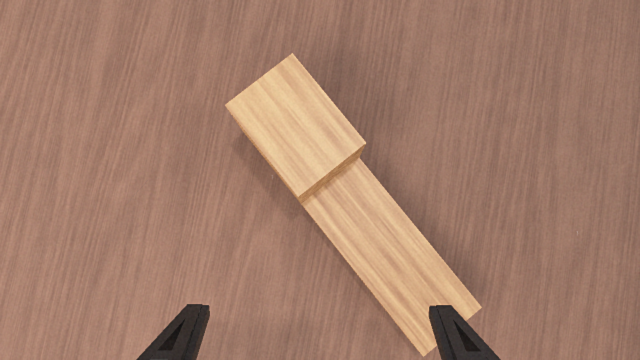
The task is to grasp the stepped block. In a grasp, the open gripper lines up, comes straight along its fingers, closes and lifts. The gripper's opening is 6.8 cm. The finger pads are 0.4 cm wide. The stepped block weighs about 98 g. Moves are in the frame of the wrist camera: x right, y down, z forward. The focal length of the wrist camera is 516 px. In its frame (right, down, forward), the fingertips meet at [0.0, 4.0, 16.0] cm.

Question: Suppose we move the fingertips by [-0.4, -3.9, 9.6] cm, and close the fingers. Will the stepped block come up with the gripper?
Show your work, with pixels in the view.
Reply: Open fingertips: [244, 183] and [380, 183]
Their height above the table: 2.0 cm
Way in: clear.
The fingers overlap it by 2.1 cm from their tips.
They meet a corner or a slope.
That's too steep for friction to hold.
Answer: No.

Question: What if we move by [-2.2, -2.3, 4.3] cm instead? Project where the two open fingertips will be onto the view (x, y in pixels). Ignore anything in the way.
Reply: [176, 225] and [348, 225]

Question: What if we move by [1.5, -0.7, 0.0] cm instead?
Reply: [256, 287] and [475, 288]
